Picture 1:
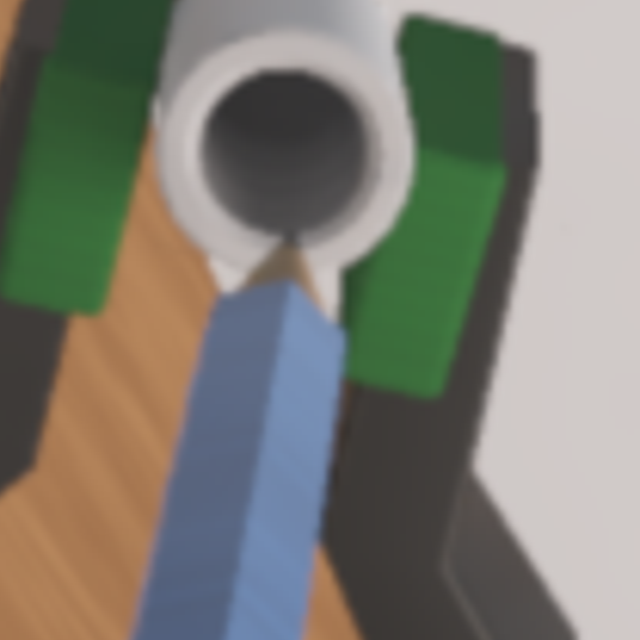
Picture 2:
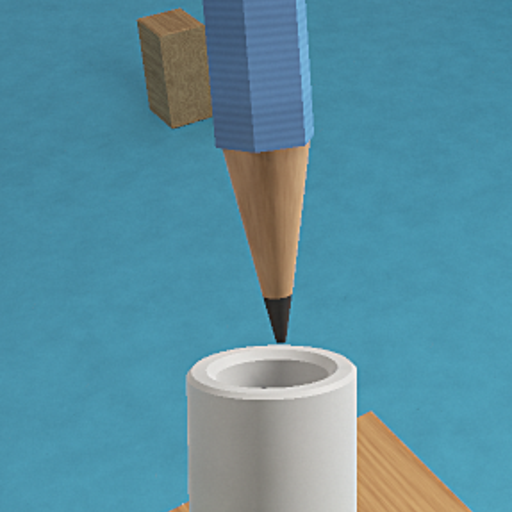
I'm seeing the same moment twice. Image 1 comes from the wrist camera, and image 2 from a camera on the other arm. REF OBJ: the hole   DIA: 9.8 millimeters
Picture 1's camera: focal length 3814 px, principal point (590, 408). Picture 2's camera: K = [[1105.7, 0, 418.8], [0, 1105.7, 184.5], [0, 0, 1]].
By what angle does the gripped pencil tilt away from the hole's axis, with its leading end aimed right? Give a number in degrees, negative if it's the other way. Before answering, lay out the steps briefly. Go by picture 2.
Leading end at (281, 341)
20 mm back along its center line: (262, 103)
If it were straight, that would be at (279, 99)
The difference has a component of 16.7 px left
At about 12.74 px/mm, that's 16.7 / 12.74 = 1.3 mm
Its rear end leans asin(1.3 / 20) = 4° that way, so its leading end points right
Answer: 4
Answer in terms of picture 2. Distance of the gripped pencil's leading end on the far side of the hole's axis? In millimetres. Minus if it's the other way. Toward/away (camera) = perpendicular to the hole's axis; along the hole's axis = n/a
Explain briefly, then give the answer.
Picture 2: leading end at (281, 341), hole at (272, 367)
Picture 1: leading end at (290, 238), hole at (284, 154)
Let g be the gap along the axis, d the offset away from picture 2's camera, and s the offset to the right in picture 2
s ≈ 0.7 mm
In picture 2 it looks 2.1 mm out along the axis: 0.96 g + 0.3 d = 2.1
In picture 1 it looks 4.7 mm out along the axis: 0.21 g - 0.97 d + 0.14 s = 4.7
Solving: g = 3.4 mm, d = -4.0 mm
Answer: -4.0
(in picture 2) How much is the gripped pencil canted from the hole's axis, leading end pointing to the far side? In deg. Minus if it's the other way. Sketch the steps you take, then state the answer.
If it were straight, the gripped pencil would be seen about 74° from end-on
It's seen about 68° from end-on
Its rear end leans 74 - 68 = 6° to the near side, so its leading end points to the far side
Answer: 6
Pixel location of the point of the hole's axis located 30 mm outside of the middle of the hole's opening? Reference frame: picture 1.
(290, 286)
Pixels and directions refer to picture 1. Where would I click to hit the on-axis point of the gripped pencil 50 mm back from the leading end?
(217, 624)
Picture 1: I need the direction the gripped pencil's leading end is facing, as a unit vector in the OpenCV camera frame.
[-0.01, -0.38, 0.93]
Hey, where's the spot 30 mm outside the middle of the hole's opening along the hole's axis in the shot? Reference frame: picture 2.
(270, 17)
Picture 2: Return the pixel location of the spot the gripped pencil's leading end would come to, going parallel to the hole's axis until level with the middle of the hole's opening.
(281, 381)
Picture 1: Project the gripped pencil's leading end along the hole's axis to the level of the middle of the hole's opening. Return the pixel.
(290, 224)
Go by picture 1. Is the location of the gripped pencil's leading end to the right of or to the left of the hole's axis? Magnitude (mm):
right, 0.3 mm
